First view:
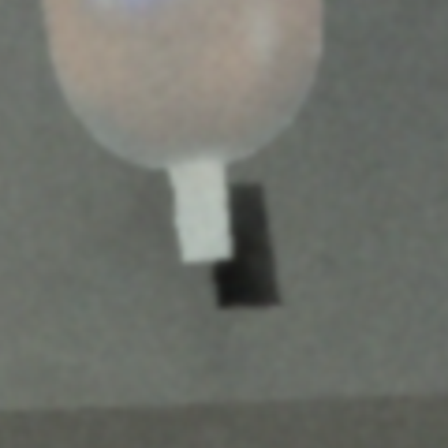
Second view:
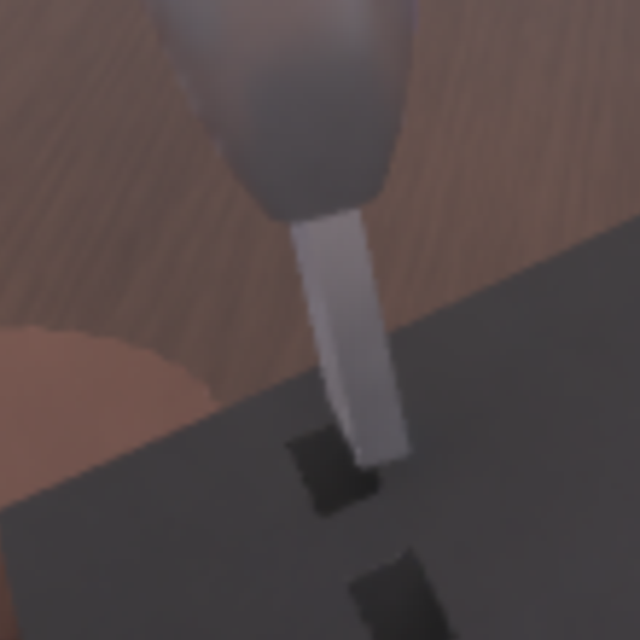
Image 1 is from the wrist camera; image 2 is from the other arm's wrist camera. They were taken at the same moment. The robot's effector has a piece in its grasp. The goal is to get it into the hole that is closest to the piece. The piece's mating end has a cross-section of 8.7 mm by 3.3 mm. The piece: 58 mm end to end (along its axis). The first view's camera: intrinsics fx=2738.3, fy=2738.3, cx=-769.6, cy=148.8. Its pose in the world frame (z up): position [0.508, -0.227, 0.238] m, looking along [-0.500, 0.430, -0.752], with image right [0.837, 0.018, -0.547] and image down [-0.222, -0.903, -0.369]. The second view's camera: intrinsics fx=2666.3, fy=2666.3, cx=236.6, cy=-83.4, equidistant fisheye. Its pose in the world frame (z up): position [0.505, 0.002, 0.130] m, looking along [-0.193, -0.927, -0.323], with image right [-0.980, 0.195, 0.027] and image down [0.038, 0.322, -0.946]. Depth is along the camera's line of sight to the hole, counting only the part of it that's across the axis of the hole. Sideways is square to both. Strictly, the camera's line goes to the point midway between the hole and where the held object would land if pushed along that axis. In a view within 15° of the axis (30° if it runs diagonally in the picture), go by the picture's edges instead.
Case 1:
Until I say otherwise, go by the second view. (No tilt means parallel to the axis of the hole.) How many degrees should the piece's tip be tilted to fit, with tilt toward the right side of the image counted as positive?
10.3°
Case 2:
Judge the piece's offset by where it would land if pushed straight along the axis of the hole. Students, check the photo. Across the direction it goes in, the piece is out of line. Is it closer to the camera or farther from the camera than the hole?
Closer
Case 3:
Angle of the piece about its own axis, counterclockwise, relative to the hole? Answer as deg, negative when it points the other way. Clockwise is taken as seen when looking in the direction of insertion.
0.0
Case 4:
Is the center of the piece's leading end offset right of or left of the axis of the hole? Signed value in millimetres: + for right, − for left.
3.1
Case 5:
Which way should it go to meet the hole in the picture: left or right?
Left
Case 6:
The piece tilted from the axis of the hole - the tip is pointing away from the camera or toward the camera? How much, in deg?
0.0 degrees
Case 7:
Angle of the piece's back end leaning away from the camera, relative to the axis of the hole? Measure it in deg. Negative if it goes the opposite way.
0.0
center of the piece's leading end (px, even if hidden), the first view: (199, 207)
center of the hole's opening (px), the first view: (240, 245)
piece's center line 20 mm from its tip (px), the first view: (187, 91)
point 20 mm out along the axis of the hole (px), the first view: (288, 128)
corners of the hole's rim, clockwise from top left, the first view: (199, 185), (262, 182), (281, 305), (217, 308)
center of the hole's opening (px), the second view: (333, 464)
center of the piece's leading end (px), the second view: (369, 429)
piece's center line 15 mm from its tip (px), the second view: (326, 229)
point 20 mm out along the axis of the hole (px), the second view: (220, 220)
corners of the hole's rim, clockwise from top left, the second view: (286, 441), (347, 413), (383, 489), (319, 518)
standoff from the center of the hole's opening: 2.7 mm
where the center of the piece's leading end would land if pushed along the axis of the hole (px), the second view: (383, 460)
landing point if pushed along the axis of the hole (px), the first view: (193, 222)
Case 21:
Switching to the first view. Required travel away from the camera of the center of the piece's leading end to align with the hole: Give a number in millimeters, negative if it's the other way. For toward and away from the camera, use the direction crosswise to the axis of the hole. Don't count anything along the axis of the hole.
-0.5
